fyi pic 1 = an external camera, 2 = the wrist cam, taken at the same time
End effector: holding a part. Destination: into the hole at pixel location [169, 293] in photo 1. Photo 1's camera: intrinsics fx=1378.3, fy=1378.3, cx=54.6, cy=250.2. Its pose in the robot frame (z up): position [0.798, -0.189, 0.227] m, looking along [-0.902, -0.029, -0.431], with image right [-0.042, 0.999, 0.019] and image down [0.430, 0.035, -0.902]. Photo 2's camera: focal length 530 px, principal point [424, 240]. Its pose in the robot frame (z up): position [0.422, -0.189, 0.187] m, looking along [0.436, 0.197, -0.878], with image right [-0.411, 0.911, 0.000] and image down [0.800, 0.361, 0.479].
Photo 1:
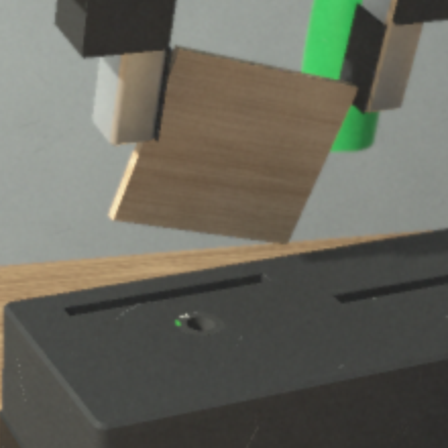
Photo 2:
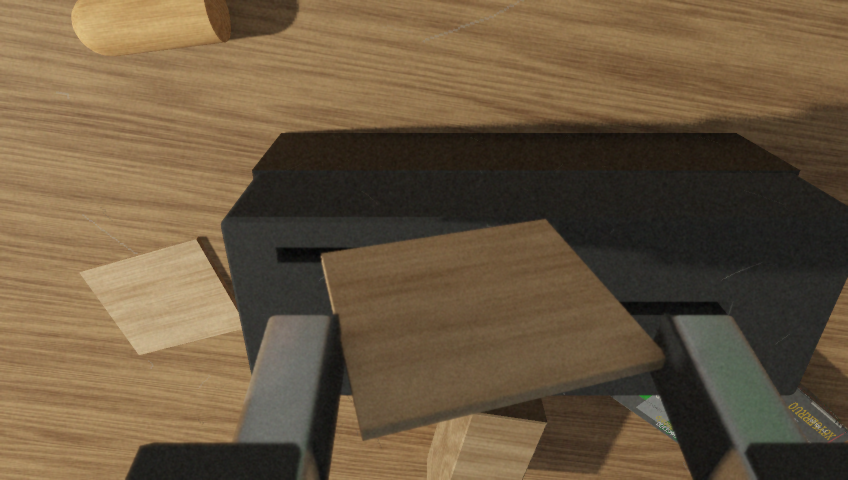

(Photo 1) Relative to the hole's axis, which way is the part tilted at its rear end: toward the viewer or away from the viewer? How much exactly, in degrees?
2.3° away
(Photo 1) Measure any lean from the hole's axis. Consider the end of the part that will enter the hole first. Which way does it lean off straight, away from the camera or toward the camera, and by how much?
Toward the camera, 2.3°
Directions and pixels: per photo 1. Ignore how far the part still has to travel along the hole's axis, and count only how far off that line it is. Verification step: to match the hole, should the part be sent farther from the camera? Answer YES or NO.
NO
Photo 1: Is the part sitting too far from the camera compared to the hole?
Yes
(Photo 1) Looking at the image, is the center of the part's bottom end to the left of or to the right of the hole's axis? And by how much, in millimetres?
6.9 mm right
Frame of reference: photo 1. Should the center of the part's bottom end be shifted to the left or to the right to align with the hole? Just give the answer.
Left
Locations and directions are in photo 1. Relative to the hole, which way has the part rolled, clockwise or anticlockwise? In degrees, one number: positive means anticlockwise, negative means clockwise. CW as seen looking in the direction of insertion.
0.0
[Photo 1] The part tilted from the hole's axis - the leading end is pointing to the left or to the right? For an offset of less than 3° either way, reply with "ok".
Left
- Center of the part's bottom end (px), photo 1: [200, 230]
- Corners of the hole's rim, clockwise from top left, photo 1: [63, 307], [262, 273], [271, 280], [70, 315]
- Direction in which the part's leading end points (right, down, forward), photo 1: [-0.32, 0.86, 0.40]
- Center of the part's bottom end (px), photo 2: [438, 239]
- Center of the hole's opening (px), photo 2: [385, 255]
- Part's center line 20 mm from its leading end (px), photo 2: [469, 294]
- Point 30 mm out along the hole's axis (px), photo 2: [375, 327]
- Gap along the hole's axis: 10.7 mm
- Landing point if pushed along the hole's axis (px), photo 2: [437, 219]
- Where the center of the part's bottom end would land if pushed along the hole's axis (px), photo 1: [198, 268]
